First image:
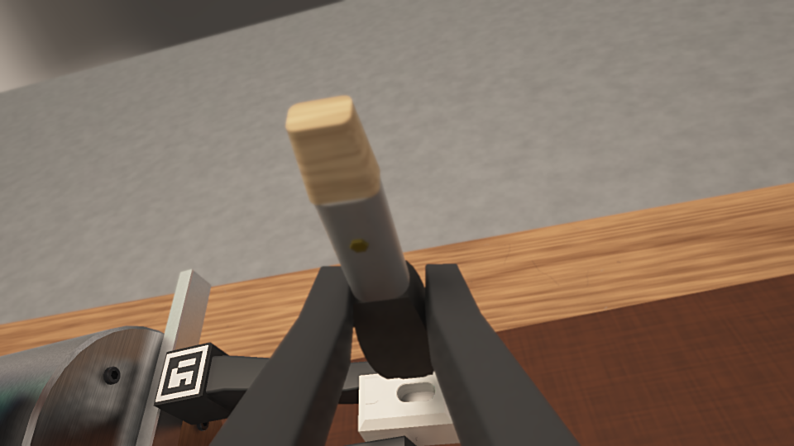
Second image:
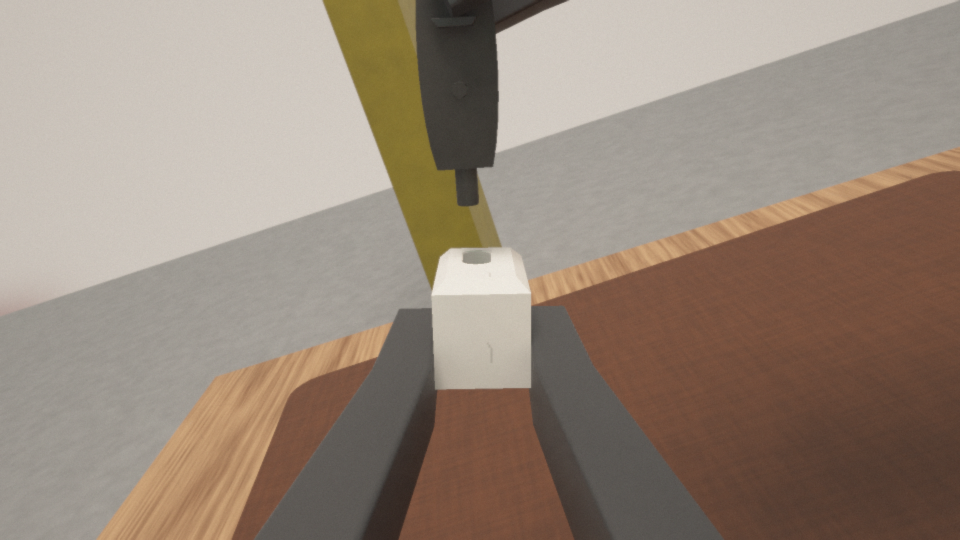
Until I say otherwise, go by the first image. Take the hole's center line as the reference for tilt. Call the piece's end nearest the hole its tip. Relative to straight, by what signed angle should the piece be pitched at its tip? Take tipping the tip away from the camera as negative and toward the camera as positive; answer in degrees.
-3°

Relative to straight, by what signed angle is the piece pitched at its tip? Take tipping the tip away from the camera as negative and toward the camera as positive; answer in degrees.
+3°

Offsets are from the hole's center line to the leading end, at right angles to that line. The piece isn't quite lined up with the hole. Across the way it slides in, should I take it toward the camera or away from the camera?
toward

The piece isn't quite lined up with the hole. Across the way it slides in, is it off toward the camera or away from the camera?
away

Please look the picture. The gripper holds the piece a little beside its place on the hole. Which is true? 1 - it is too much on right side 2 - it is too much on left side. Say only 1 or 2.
1

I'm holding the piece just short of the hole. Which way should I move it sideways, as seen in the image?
Left.

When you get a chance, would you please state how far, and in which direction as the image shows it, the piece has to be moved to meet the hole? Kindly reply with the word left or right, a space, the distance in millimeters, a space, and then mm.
left 1.1 mm
